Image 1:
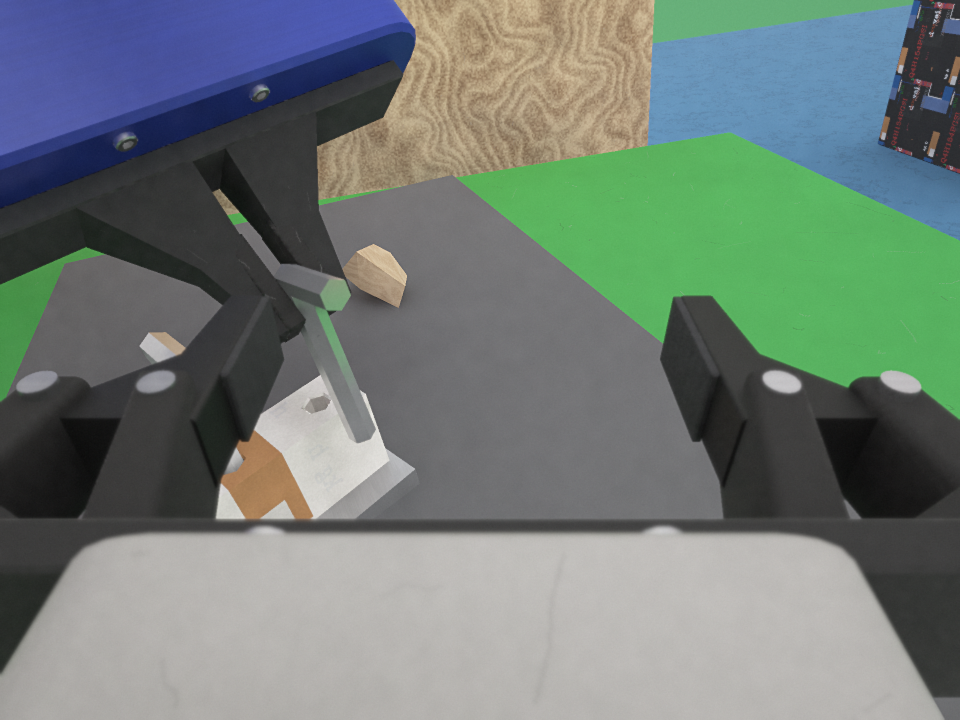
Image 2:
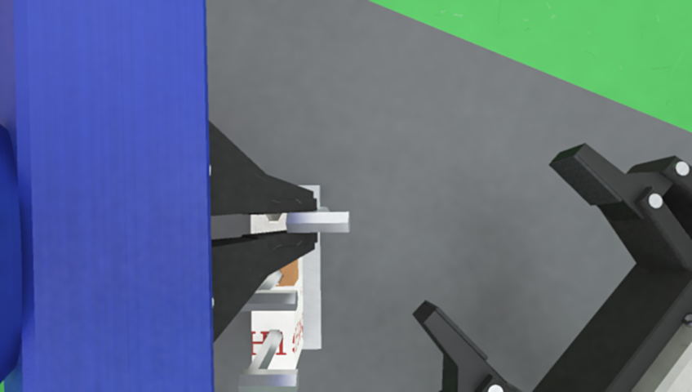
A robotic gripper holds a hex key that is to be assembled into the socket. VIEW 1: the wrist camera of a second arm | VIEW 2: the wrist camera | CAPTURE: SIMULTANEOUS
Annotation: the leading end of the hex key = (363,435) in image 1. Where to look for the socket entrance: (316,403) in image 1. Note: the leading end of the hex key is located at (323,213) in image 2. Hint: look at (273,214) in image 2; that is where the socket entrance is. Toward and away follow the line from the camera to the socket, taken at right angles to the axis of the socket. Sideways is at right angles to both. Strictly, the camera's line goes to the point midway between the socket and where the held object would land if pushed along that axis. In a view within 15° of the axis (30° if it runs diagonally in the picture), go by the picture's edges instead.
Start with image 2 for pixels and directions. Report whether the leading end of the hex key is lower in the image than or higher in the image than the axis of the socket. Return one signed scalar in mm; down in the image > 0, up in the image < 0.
-0.1

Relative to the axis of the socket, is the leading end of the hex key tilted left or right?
right

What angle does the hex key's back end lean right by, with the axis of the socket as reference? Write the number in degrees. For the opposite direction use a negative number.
-5

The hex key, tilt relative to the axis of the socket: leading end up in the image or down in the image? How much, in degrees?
0 deg
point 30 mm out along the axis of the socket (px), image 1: (284,327)
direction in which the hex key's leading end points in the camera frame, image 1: [0.22, 0.81, 0.55]
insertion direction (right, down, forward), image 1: [0.16, 0.78, 0.60]
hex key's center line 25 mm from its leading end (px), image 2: (313,217)
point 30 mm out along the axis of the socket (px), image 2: (258,217)
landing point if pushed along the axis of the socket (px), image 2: (323,213)
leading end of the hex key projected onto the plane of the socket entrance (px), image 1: (363,436)

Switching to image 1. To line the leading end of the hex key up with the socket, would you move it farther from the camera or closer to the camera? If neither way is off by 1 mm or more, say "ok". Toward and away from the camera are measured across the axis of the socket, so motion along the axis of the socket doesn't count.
farther

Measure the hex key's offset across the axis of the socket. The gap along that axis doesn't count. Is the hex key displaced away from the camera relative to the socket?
No
